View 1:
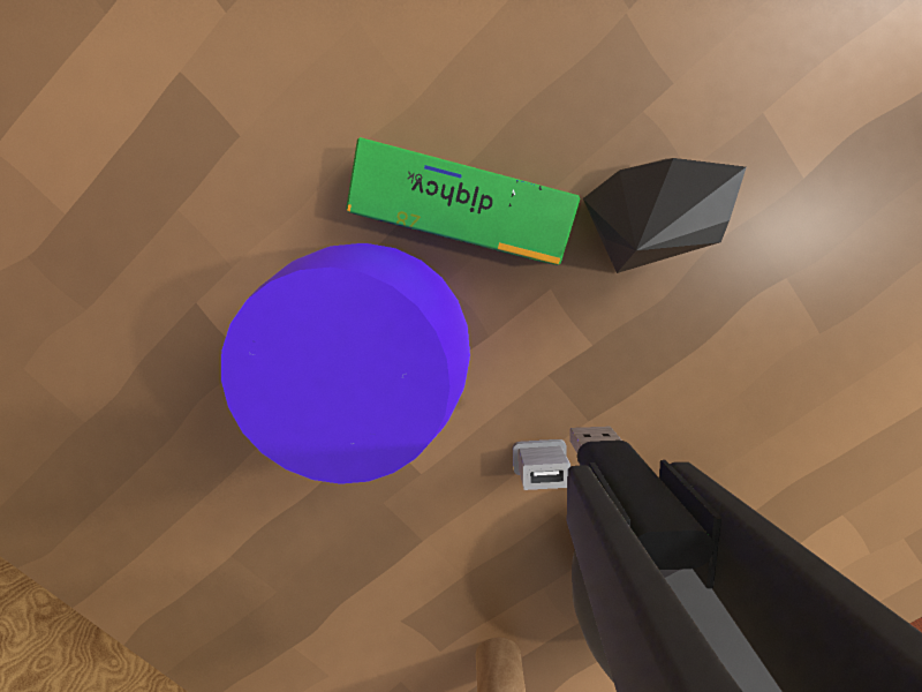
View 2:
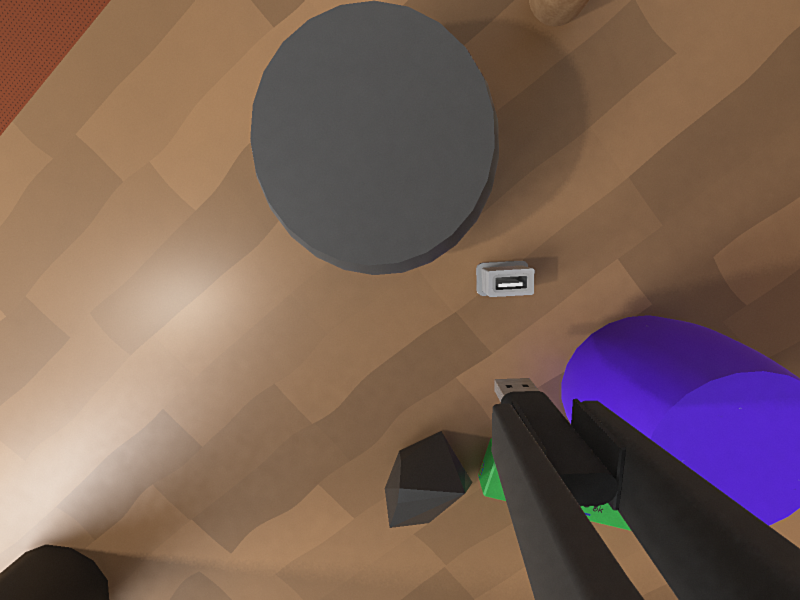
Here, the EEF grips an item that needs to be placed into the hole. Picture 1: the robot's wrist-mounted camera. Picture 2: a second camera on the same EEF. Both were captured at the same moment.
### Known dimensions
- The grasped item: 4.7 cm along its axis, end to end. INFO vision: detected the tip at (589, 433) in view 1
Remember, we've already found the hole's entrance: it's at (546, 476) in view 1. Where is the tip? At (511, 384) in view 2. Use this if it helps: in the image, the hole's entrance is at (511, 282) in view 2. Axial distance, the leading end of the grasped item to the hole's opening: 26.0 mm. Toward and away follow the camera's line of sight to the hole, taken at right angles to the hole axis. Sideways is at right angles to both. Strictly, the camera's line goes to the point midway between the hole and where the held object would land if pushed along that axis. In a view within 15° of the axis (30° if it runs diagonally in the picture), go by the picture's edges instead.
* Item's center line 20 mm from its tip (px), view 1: (615, 469)
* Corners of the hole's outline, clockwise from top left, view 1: (530, 471), (563, 469), (563, 481), (530, 483)
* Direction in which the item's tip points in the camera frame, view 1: [0.01, -0.22, 0.97]
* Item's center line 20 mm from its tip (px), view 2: (533, 417)
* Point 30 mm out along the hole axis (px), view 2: (539, 297)
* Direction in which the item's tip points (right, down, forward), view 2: [0.01, -0.22, 0.97]
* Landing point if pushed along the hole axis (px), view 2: (493, 356)
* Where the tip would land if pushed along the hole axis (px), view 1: (566, 400)
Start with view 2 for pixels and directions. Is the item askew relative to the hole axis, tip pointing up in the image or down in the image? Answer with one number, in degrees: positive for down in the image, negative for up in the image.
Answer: -1
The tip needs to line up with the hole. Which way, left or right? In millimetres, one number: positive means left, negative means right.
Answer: -5.4
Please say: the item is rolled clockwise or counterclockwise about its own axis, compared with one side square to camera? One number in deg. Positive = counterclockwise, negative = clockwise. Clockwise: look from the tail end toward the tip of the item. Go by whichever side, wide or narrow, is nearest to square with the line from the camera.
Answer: -32
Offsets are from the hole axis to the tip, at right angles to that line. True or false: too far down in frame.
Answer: True
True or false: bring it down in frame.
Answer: False
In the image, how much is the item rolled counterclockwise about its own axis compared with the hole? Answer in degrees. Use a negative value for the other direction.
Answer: -1
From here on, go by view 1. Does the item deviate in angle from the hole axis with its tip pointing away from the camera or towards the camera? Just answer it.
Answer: Away
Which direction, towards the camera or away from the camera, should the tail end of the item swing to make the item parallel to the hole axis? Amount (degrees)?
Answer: 2° away
